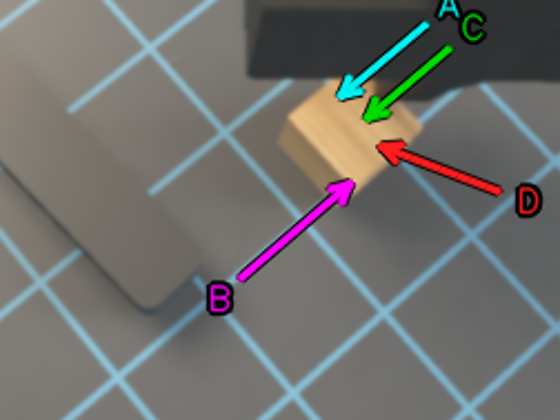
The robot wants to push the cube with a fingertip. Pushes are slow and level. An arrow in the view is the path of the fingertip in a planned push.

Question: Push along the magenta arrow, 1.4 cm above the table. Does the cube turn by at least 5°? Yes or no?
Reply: Yes
